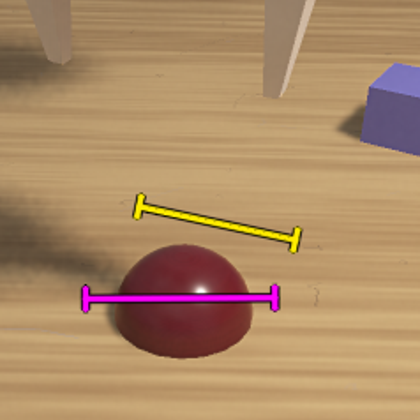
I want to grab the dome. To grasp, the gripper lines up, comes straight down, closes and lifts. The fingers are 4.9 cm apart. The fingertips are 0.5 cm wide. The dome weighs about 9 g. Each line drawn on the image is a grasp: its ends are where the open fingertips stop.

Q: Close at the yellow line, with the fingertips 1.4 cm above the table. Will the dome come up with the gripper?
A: No
